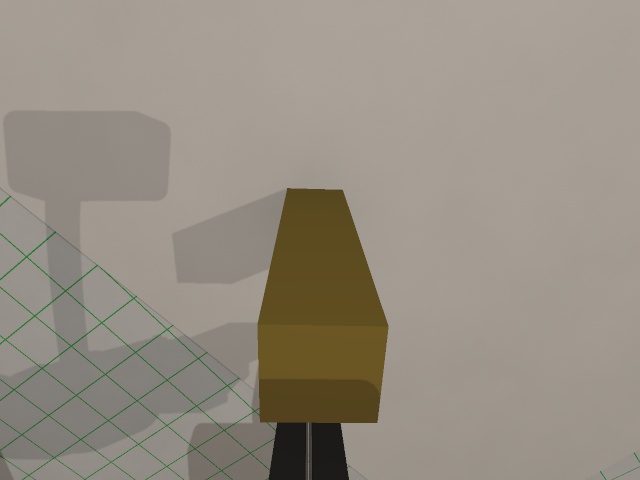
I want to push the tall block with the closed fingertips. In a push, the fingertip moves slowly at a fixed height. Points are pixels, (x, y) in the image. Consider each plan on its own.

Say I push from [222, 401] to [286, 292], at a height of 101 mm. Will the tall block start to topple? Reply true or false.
true

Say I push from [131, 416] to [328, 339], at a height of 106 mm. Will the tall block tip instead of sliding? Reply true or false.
true
